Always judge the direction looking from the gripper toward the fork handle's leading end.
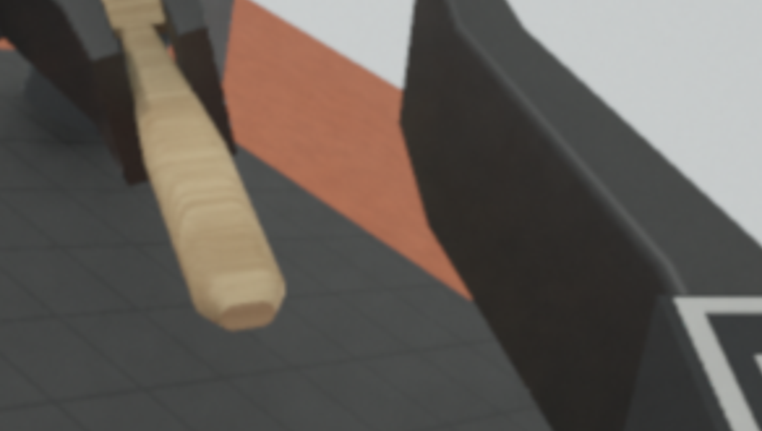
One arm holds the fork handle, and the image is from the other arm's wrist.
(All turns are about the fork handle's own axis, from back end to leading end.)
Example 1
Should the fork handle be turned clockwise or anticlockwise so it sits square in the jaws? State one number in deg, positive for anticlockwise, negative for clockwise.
-11.9
